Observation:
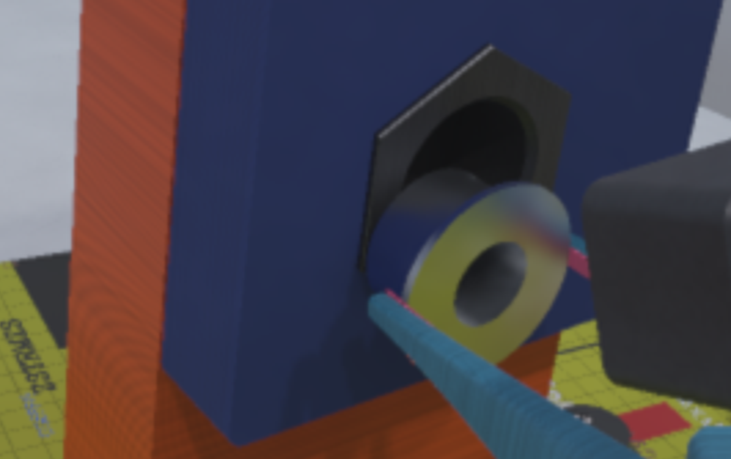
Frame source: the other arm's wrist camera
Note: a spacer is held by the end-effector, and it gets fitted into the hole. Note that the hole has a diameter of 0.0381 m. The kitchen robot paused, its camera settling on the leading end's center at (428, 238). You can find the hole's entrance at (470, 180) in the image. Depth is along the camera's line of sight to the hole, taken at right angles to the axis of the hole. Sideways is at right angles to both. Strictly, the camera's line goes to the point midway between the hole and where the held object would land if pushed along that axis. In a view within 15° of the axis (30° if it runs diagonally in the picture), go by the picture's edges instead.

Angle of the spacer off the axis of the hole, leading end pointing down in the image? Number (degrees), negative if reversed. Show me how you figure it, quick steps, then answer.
Leading end at (428, 238)
20 mm back along its center line: (486, 281)
If it were straight, that would be at (486, 281)
The difference has a component of 0.2 px up in the image
At about 4.62 px/mm, that's 0.2 / 4.62 = 0.0 mm
Its tail end leans asin(0.0 / 20) = 0° that way
Answer: 0
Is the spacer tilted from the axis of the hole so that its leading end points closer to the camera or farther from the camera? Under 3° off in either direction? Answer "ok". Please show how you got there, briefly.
If it were straight, the spacer would be seen about 51° from end-on
It's seen about 51° from end-on
Its tail end leans 51 - 51 = 0°
Answer: ok
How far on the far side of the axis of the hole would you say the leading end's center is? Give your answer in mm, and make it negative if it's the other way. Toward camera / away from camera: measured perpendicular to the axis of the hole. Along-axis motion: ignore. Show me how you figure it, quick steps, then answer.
Leading end at (428, 238), hole at (470, 180)
Gap along the axis ≈ 1.9 mm
Pushed straight in, it lands at (423, 234)
Its miss has a component of 7.8 px closer to the camera
Scale that way ≈ 2.78 px/mm
Offset = 7.8 / 2.78 = 2.8 mm
Answer: -2.8
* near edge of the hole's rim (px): (426, 147)
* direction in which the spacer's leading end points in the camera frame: [-0.59, -0.38, 0.71]
